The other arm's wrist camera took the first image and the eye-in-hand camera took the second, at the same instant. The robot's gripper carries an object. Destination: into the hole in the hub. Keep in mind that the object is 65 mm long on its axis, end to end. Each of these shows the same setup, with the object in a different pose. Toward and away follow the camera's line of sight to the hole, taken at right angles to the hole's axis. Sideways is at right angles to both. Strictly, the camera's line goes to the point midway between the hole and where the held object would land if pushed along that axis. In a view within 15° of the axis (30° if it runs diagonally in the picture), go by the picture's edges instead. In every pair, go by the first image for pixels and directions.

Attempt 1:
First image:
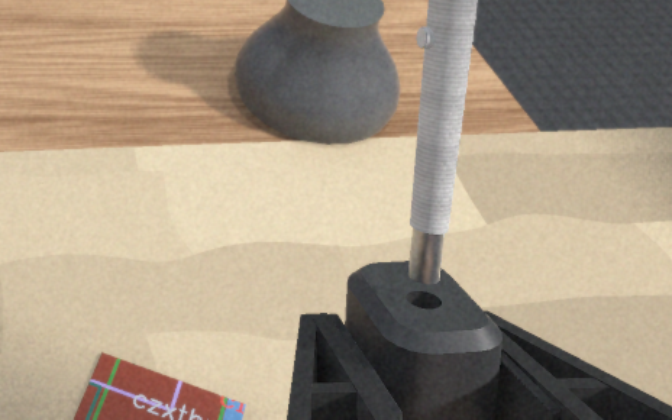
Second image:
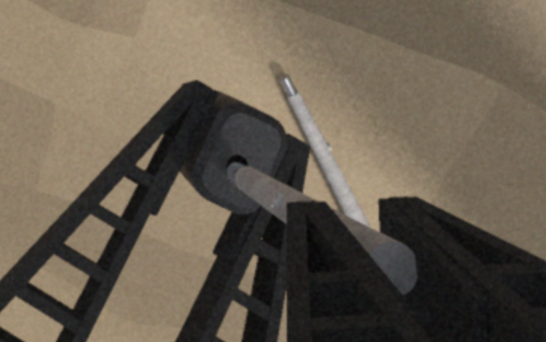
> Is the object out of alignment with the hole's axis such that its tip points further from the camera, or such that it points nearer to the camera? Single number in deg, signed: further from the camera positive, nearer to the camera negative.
-3.3
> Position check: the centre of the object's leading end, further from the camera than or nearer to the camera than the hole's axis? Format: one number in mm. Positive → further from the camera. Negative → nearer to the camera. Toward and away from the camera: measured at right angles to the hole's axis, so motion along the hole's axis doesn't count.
-1.3
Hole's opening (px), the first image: [423, 299]
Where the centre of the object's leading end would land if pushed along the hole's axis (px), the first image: [421, 304]

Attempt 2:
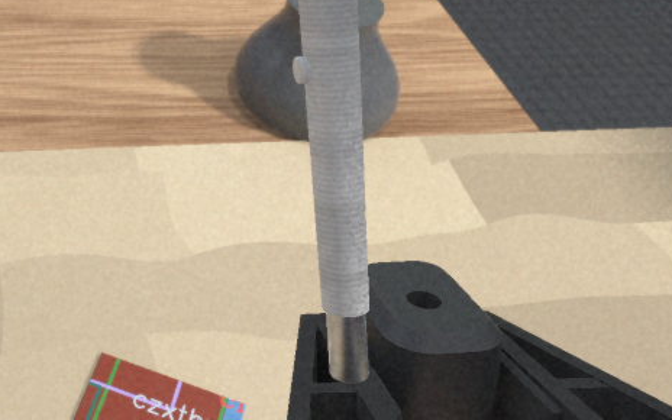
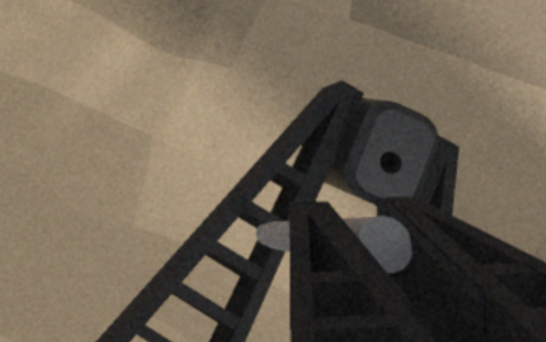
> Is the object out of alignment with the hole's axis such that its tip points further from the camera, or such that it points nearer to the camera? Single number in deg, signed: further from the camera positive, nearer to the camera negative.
-6.0
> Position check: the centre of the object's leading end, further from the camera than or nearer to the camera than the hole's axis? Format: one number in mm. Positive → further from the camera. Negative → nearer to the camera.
-28.4
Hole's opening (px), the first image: [423, 299]

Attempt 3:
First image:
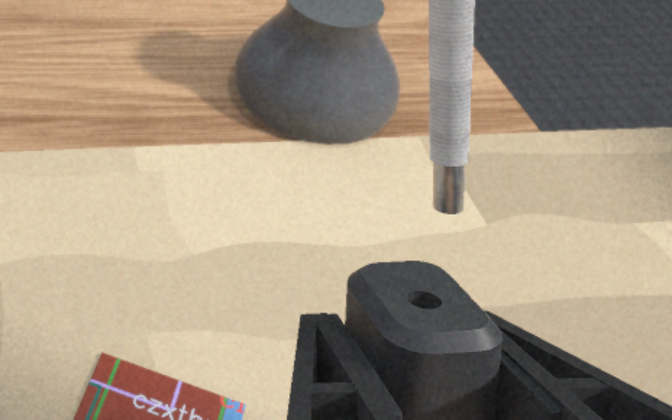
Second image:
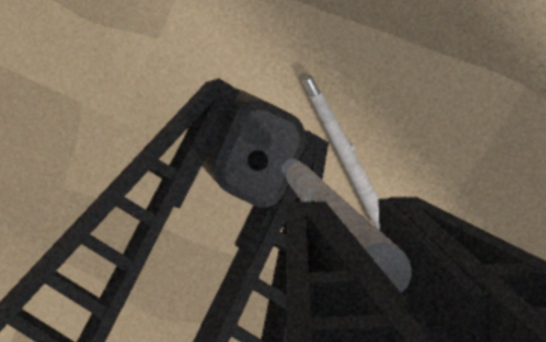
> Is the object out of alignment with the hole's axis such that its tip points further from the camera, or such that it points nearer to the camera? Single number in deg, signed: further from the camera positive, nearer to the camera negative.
4.3
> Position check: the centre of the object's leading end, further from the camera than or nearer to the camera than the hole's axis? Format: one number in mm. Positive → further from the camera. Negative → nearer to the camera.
3.5
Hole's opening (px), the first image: [423, 299]
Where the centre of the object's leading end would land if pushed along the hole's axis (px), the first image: [441, 289]

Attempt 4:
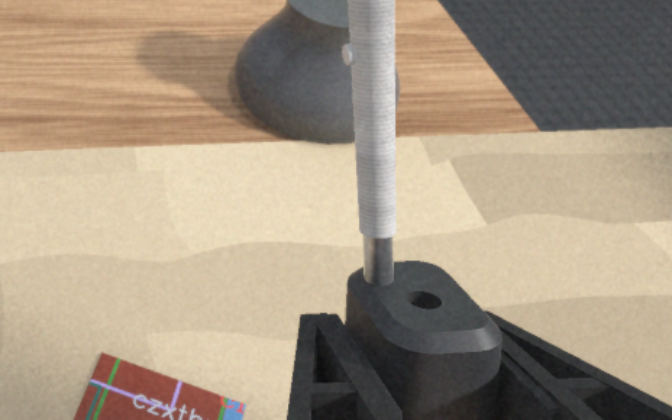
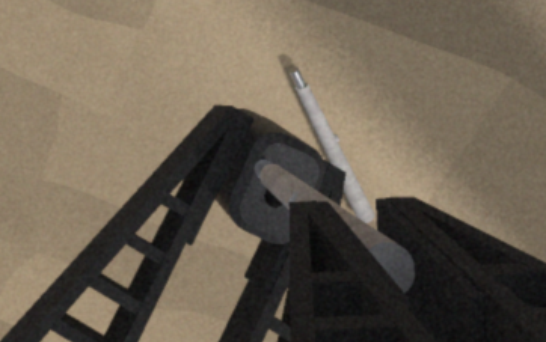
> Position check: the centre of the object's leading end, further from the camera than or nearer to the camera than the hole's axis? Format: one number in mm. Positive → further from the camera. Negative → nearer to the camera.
1.6
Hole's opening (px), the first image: [423, 299]
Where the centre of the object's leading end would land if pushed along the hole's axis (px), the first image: [378, 285]

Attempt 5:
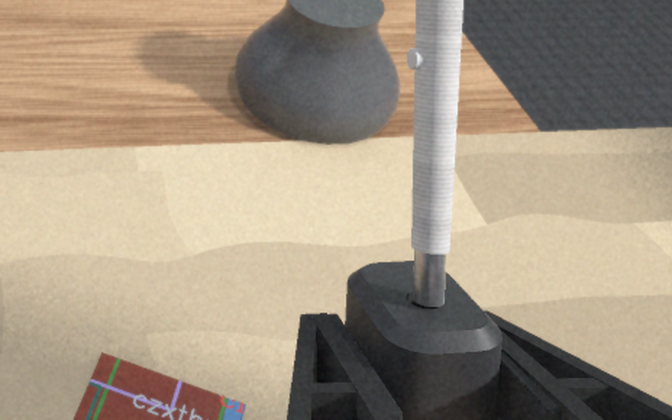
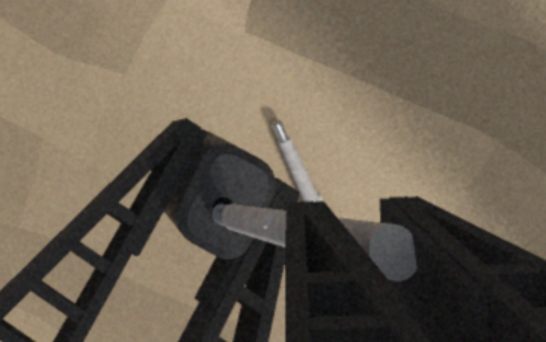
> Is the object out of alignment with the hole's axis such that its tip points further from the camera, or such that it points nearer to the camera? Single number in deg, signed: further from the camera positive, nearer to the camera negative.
-9.4
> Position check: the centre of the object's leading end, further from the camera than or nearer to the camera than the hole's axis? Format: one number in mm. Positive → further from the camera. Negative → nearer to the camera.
-1.0
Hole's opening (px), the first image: [423, 299]
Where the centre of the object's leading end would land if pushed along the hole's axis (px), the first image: [428, 304]
